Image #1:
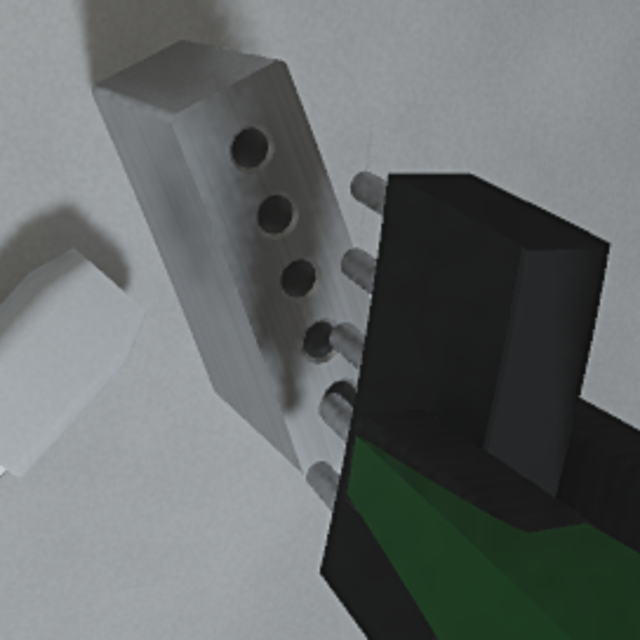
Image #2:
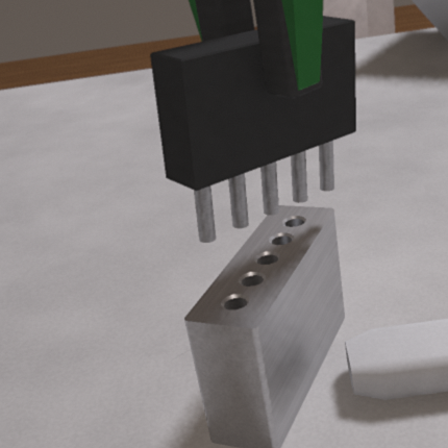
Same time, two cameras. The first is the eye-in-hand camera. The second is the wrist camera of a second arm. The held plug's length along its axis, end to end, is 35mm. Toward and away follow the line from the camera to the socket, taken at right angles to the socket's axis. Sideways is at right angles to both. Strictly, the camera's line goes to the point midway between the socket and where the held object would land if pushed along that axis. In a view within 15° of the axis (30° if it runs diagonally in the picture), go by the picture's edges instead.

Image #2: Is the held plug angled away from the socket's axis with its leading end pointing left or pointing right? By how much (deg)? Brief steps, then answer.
Leading end at (271, 212)
30 mm back along its center line: (261, 63)
If it were straight, that would be at (250, 65)
The difference has a component of 11.7 px right
At about 5.48 px/mm, that's 11.7 / 5.48 = 2.1 mm
Its back end leans asin(2.1 / 30) = 4° that way, so its leading end points left
Answer: 4 deg left
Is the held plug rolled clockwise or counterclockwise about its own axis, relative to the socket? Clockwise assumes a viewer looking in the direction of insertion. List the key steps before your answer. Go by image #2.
Across its leading end, its midline runs from (201, 241) to (332, 186)
Matched to the socket, that would run from (235, 251) to (300, 179)
So it's rolled about 27° clockwise
Answer: Clockwise
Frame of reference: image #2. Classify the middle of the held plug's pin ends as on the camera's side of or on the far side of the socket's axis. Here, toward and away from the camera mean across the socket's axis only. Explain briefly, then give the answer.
Image #2: leading end at (271, 212), socket at (267, 258)
Image #1: leading end at (343, 336), socket at (300, 279)
Let g be the gap along the axis, d the offset away from image #2's camera, and s the offset to the right in image #2
s ≈ 2.2 mm
In image #2 it looks 9.0 mm out along the axis: 0.87 g + 0.49 d = 9.0
In image #1 it looks 7.0 mm out along the axis: 0.51 g + 0.85 d - 0.15 s = 7.0
Solving: g = 8.3 mm, d = 3.7 mm
Answer: Far side
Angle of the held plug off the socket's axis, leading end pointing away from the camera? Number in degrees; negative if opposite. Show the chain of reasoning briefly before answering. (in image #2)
If it were straight, the held plug would be seen about 64° from end-on
It's seen about 66° from end-on
Its back end leans 66 - 64 = 2° away from the camera, so its leading end points towards the camera
Answer: -2
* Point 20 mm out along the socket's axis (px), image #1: (389, 332)
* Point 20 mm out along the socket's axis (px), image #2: (253, 166)
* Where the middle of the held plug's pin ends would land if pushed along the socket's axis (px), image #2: (276, 247)
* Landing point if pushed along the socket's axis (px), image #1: (309, 314)
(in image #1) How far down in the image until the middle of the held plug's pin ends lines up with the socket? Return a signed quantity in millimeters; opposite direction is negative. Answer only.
-2.7
